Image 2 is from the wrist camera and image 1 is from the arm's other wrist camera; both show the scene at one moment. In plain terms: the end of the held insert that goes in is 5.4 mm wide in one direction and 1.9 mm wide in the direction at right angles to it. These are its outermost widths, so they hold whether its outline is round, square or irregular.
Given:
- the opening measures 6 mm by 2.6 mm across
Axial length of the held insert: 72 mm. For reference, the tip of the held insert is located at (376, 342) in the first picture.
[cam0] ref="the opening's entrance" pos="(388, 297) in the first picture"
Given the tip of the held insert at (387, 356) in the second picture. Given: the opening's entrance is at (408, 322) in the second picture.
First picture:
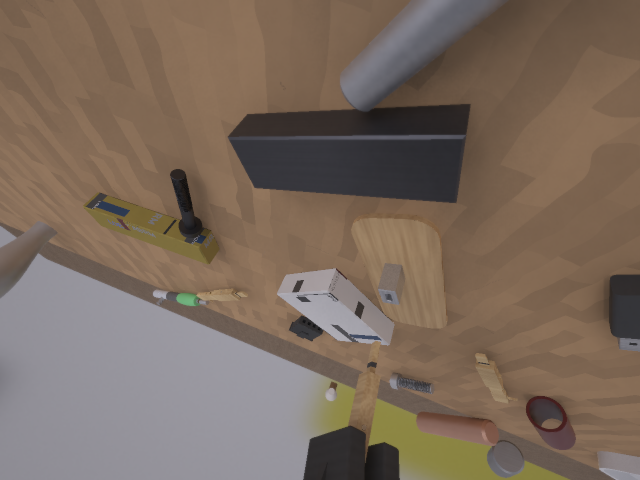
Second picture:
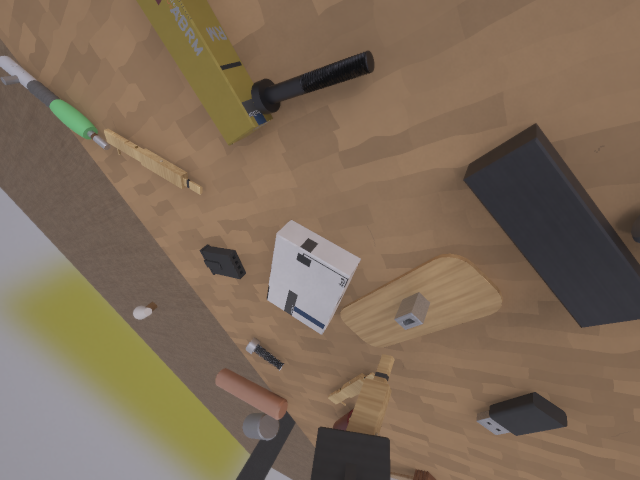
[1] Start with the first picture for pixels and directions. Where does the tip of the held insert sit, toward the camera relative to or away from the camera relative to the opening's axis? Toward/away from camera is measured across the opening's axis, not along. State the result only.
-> Away
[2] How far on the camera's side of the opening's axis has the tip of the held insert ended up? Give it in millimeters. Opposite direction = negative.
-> -3
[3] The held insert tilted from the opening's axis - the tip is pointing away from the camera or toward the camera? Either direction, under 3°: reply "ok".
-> ok
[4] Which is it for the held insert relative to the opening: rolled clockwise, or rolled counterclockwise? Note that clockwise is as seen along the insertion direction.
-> Clockwise
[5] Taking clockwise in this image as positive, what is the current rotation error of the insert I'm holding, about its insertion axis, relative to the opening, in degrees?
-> +34°
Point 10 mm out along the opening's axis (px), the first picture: (382, 320)
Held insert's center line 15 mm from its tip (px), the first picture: (367, 384)
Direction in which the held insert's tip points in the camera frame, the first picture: [0.30, -0.77, 0.56]
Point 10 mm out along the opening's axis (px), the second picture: (401, 340)
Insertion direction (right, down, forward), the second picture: [0.48, -0.56, 0.67]
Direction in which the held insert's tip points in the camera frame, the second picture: [0.44, -0.60, 0.67]
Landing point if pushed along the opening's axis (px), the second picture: (401, 322)
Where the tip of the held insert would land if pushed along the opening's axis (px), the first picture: (386, 300)
